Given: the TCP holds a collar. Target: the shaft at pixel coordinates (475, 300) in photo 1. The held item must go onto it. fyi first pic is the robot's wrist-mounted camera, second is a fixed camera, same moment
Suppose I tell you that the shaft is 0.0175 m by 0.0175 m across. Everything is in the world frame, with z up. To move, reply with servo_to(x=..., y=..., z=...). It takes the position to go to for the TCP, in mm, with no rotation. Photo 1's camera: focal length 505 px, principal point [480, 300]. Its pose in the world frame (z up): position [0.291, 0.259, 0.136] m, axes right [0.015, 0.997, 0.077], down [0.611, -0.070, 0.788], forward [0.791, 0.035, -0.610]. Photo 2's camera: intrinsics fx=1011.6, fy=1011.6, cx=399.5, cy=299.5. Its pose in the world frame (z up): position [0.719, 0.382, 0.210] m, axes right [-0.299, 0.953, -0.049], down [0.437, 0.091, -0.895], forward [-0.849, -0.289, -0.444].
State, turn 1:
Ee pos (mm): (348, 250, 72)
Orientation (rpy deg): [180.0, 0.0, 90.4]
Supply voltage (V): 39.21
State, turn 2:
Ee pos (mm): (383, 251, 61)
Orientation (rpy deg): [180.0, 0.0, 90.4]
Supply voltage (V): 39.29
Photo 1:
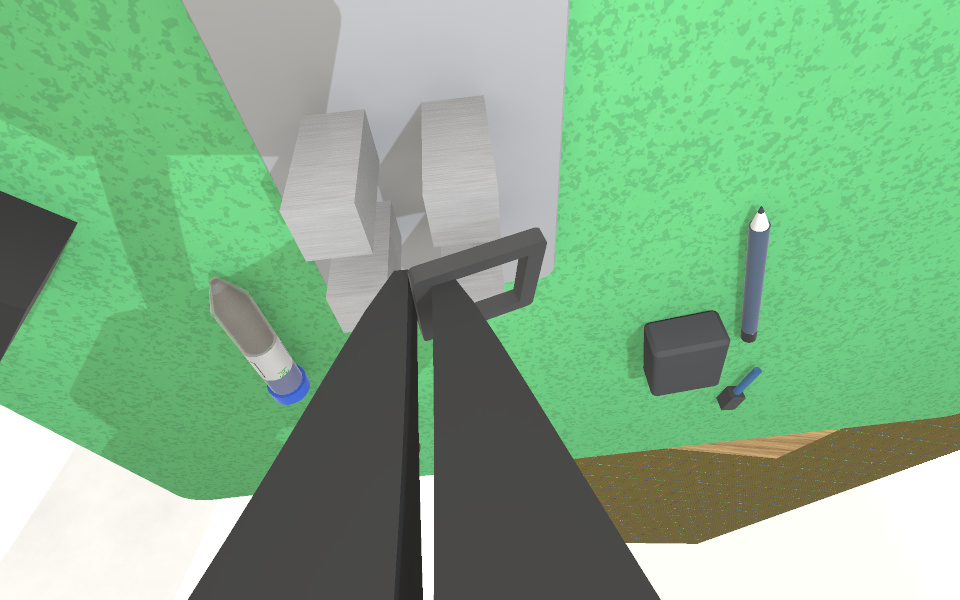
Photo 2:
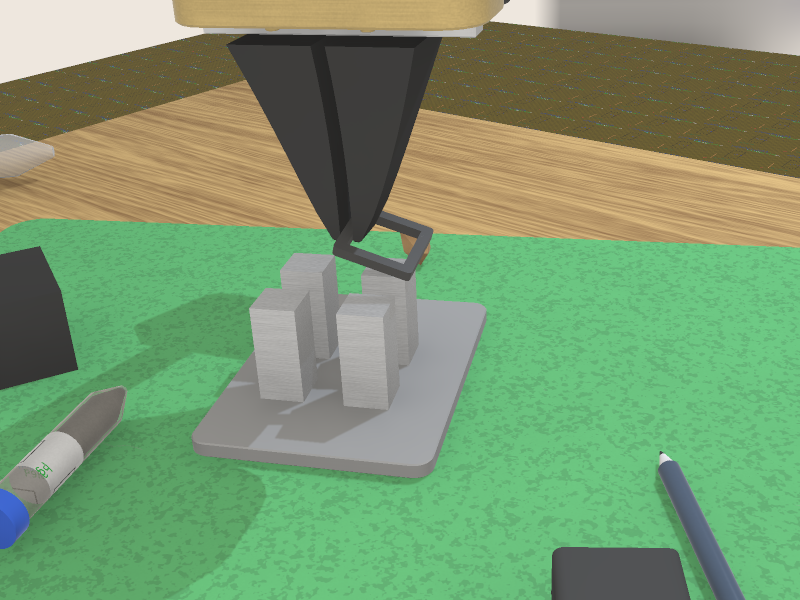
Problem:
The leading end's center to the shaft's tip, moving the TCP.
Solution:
servo_to(x=408, y=252, z=48)

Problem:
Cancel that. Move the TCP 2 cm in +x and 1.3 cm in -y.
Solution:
servo_to(x=403, y=238, z=61)
